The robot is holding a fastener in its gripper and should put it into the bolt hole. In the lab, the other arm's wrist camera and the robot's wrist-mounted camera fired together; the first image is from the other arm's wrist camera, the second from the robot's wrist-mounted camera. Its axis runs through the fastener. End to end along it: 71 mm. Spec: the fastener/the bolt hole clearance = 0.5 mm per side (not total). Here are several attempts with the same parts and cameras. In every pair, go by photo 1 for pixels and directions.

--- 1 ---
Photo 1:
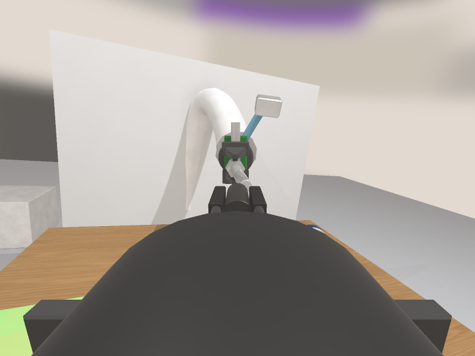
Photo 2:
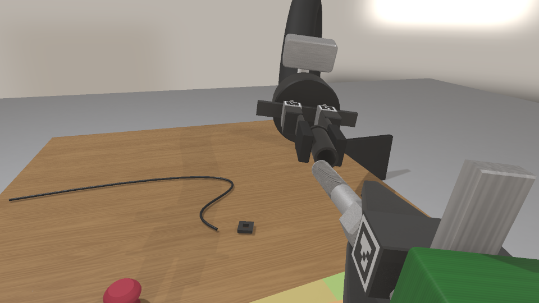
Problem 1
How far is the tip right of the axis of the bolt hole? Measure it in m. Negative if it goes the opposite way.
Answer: 0.0070

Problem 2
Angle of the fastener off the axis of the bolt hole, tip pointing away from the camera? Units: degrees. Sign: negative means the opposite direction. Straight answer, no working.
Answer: 4

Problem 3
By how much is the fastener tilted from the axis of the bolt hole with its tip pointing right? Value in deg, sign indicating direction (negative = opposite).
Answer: 8
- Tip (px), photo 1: (245, 186)
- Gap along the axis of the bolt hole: 0.0184 m

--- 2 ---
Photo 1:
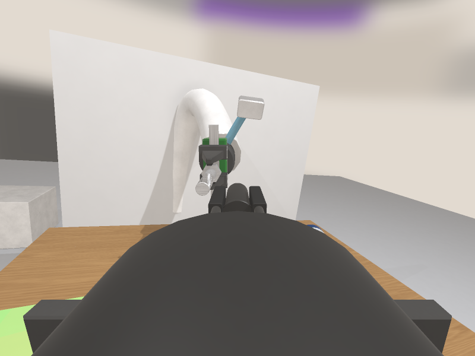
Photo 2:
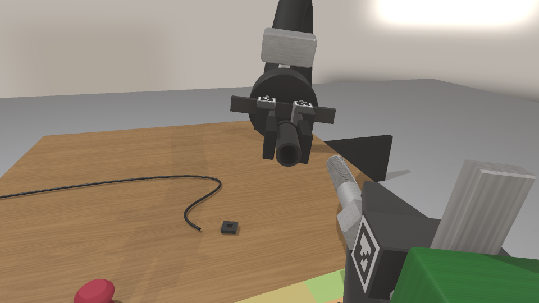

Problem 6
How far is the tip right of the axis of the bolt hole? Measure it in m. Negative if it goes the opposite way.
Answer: -0.0280

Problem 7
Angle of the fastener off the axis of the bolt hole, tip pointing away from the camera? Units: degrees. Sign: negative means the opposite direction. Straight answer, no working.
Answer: 0

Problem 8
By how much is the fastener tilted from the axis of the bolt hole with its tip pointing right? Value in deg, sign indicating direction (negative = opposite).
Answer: 0
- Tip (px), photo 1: (202, 189)
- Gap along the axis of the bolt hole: 0.0074 m

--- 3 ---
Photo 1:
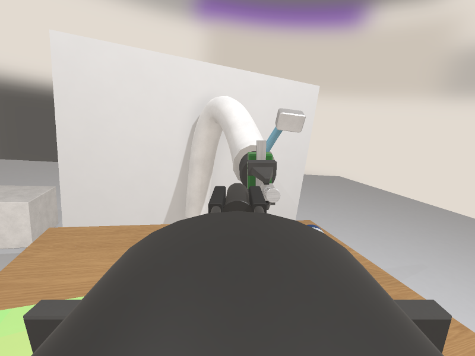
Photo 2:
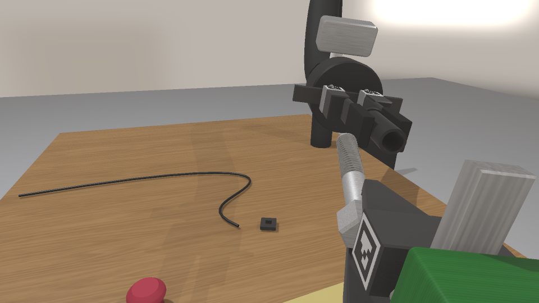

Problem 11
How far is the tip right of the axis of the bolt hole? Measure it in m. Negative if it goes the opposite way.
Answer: 0.0268

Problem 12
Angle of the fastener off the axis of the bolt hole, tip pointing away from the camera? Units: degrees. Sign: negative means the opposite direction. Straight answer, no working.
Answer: -15

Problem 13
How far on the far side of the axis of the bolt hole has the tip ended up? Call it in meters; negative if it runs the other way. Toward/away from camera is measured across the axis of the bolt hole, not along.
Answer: 0.0099
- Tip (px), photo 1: (273, 195)
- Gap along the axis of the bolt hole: 0.0015 m
